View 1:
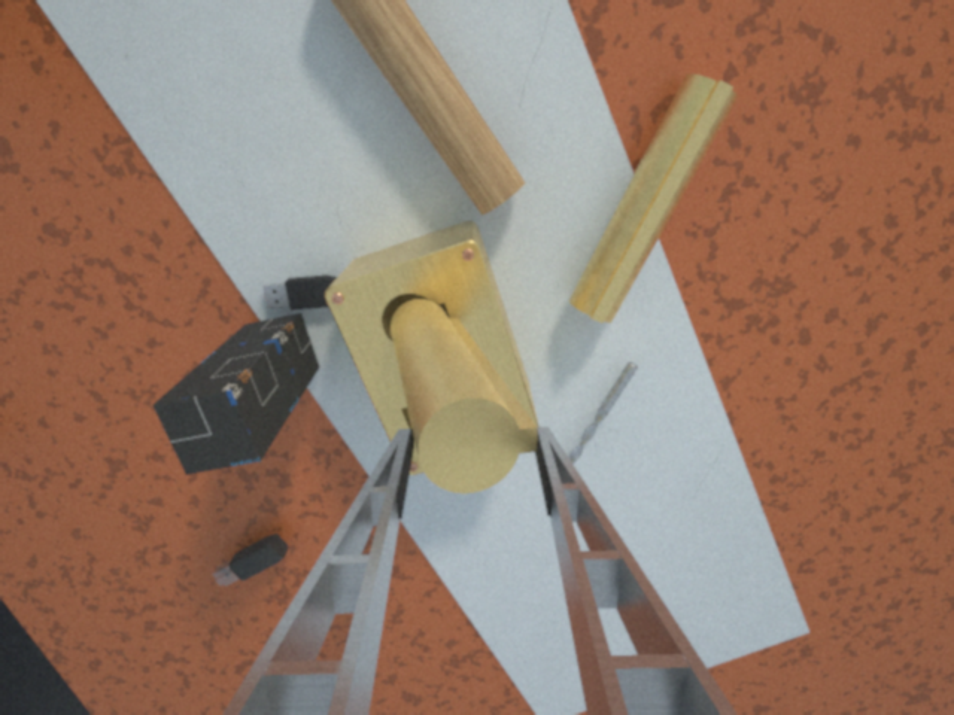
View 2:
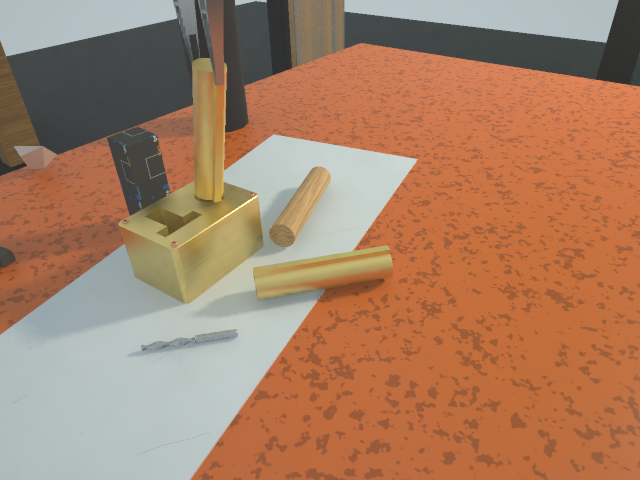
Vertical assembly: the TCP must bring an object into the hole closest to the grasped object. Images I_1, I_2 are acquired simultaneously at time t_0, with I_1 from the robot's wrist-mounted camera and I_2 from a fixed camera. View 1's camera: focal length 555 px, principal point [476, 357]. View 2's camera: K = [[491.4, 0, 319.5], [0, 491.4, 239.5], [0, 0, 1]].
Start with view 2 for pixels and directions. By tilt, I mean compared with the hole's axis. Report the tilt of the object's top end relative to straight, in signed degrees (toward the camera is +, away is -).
+8°
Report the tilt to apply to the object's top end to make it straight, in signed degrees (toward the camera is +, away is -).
-8°
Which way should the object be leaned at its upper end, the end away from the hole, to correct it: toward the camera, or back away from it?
Back away from it
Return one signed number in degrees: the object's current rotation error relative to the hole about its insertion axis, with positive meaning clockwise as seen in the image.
18
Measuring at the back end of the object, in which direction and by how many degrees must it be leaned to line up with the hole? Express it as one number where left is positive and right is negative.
+8°
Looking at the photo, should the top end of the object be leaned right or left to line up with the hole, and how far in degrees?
Left, 8°
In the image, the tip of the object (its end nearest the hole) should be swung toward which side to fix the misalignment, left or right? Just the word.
right
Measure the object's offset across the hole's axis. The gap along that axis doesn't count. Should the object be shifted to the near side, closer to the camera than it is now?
No
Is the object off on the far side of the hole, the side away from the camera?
No
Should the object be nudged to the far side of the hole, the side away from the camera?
Yes
